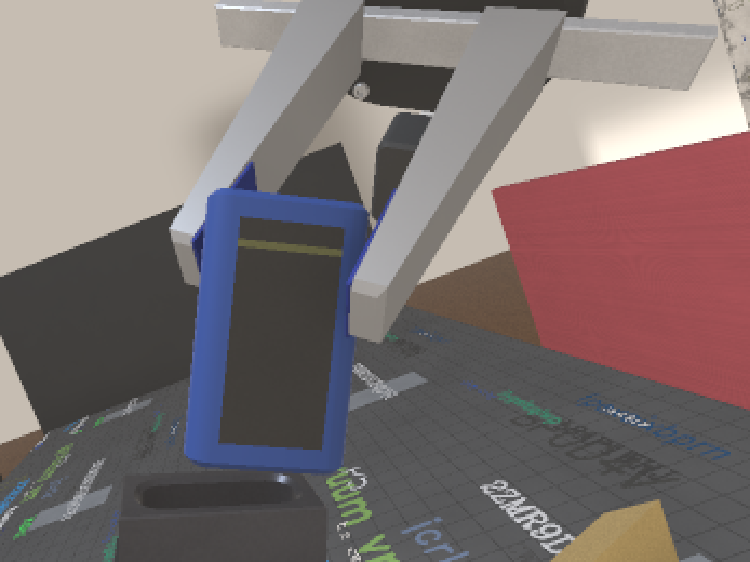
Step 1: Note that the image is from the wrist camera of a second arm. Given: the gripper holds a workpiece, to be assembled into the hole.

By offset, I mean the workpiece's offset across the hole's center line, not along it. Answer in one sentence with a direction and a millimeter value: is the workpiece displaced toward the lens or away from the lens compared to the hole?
It is displaced 4 mm toward the lens.
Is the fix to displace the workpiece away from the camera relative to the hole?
Yes
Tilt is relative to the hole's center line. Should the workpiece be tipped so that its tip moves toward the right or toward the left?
Its tip should move toward the right.
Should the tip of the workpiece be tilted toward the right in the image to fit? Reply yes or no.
yes
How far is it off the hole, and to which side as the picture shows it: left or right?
9 mm to the right
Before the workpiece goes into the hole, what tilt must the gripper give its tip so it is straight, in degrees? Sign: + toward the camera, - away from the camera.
-4°
